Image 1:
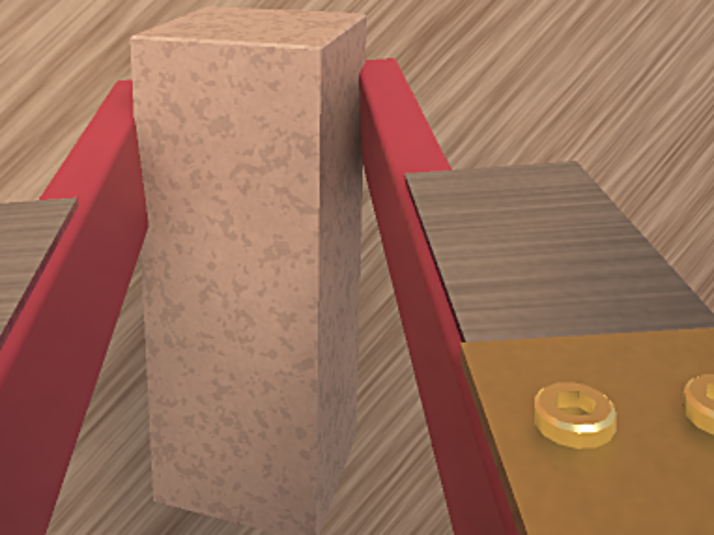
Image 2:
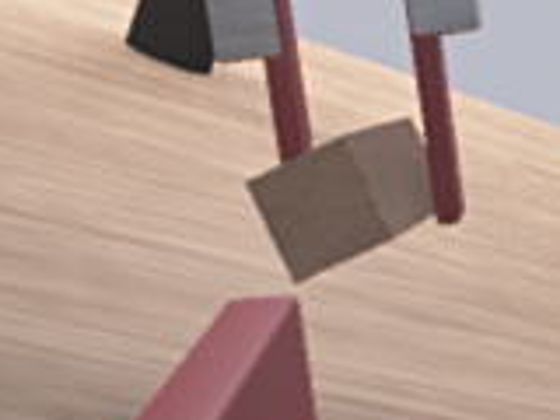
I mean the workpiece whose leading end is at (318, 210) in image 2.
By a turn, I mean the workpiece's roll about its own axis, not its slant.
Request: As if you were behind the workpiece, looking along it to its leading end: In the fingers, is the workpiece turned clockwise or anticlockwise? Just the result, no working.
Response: Clockwise

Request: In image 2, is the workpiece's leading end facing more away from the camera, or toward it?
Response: Toward

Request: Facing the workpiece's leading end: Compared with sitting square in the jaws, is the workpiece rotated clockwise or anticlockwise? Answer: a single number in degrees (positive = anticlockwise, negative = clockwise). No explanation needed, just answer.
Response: +17.6

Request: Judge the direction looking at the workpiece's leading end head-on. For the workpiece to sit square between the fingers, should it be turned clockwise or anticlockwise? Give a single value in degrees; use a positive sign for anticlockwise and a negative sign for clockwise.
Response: -17.6

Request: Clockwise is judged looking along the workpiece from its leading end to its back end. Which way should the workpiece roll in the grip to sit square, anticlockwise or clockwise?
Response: Clockwise
